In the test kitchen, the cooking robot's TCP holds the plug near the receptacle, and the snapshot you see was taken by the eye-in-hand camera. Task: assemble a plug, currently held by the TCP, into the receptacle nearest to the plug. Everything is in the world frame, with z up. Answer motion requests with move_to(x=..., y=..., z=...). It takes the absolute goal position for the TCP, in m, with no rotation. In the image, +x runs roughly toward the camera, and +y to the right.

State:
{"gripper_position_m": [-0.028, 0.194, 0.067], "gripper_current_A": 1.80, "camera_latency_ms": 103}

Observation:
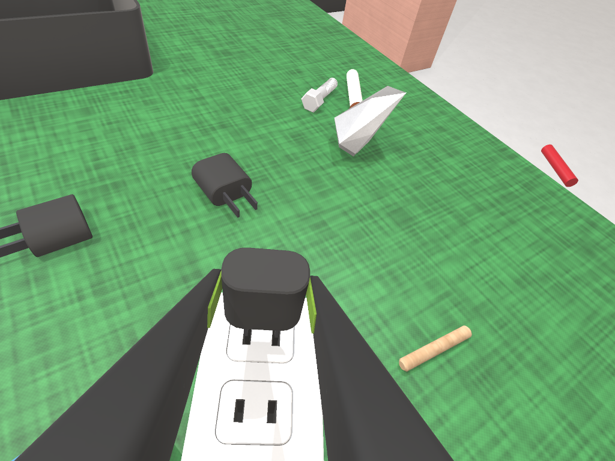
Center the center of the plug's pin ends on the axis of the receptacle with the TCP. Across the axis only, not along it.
move_to(x=-0.029, y=0.194, z=0.067)
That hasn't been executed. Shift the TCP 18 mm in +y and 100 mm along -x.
move_to(x=-0.128, y=0.212, z=0.067)
